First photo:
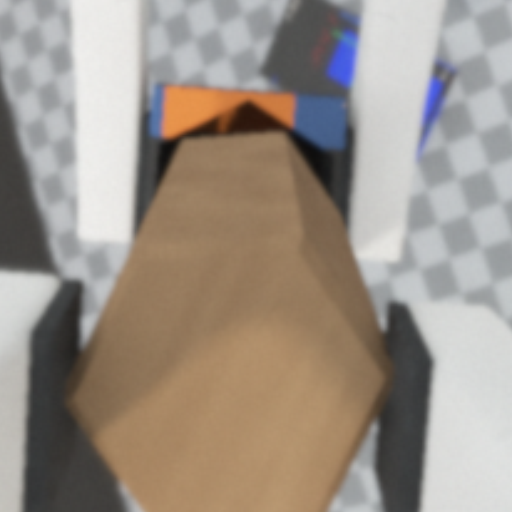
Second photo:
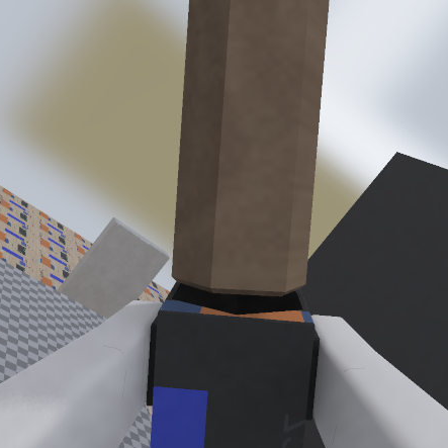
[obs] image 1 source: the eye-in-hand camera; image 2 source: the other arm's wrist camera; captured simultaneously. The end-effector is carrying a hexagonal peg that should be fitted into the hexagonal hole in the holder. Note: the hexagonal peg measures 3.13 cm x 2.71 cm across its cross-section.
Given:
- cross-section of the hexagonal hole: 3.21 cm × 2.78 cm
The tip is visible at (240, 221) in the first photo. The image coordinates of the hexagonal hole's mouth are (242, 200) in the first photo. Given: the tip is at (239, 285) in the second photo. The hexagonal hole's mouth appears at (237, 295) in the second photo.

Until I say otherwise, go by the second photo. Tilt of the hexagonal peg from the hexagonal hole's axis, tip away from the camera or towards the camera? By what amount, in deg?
4° towards

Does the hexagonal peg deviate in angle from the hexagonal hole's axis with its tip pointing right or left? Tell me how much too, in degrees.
0°

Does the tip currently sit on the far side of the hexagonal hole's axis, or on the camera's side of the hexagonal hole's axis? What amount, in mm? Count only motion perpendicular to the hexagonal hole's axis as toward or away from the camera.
3 mm to the far side

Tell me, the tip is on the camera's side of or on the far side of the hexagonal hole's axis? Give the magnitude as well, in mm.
3 mm to the far side

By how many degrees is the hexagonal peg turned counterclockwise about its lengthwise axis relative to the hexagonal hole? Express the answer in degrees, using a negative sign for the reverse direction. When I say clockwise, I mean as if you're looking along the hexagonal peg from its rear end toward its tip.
-22
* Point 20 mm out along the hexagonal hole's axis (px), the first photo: (241, 211)
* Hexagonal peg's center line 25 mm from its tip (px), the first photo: (238, 252)
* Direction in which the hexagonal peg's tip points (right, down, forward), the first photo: [0.03, -0.12, 0.99]
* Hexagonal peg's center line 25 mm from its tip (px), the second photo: (247, 176)
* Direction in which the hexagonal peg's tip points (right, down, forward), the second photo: [-0.07, 0.99, 0.08]
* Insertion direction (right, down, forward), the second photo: [-0.07, 0.99, 0.15]
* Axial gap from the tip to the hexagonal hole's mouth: 2 mm
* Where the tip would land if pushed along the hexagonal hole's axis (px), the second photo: (238, 291)
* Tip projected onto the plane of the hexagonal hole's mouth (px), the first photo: (240, 220)

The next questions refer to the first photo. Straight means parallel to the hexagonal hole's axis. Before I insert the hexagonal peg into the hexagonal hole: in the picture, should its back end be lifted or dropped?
Lifted

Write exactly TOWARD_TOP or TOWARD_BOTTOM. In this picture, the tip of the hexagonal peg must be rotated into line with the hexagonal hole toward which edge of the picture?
TOWARD_BOTTOM
